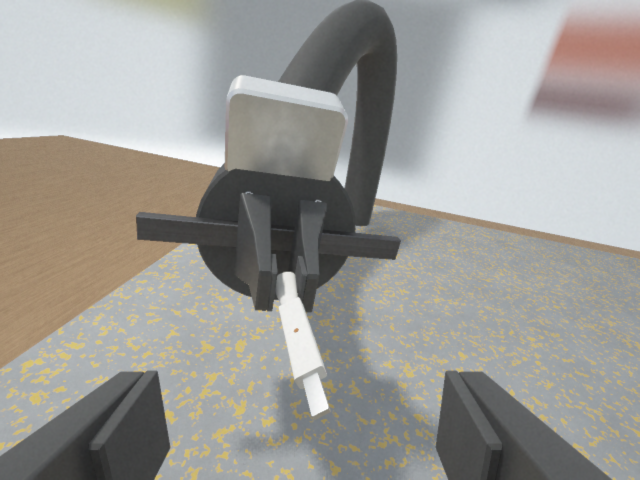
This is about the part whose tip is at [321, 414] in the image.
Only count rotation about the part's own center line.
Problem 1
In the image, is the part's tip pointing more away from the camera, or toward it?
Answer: Toward

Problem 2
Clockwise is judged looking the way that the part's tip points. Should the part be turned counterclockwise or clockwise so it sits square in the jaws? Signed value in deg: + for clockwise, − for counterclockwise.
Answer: -31

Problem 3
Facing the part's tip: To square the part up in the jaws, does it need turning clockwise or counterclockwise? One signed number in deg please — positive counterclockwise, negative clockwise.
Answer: -31

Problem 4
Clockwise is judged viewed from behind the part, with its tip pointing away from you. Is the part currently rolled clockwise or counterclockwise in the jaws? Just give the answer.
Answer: Clockwise
